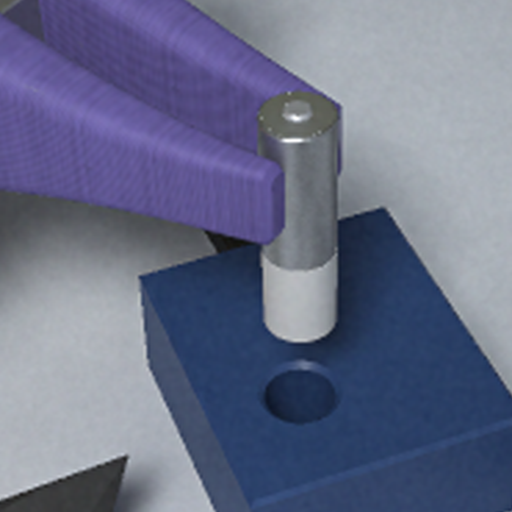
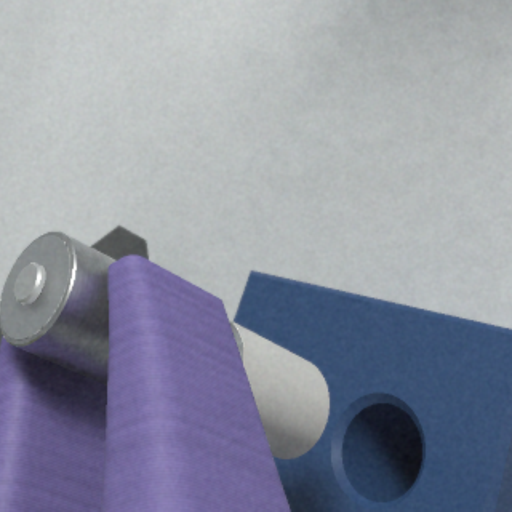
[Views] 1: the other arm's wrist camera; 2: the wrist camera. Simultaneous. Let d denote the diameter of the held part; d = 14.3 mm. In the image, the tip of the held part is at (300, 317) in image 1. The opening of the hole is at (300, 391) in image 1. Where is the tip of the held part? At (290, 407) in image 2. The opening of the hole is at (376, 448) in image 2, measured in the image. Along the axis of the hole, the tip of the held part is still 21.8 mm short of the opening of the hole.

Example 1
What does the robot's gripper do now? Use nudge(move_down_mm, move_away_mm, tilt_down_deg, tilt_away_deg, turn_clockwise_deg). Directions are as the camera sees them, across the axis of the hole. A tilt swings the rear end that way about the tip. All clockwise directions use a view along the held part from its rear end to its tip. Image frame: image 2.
nudge(-0.1, -0.1, 0, 0, 0)
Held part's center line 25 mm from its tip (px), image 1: (299, 222)
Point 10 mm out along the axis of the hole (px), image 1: (300, 358)
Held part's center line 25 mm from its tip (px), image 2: (175, 353)
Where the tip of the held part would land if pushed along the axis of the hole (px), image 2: (375, 449)
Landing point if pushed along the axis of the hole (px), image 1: (300, 391)
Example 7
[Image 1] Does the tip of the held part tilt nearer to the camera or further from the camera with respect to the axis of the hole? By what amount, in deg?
0°
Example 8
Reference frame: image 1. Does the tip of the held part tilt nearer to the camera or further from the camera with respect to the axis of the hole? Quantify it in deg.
0°
